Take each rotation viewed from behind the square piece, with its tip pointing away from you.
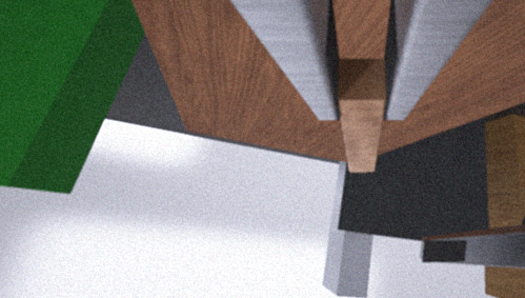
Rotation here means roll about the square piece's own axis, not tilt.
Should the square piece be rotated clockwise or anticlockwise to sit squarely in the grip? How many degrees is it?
0°
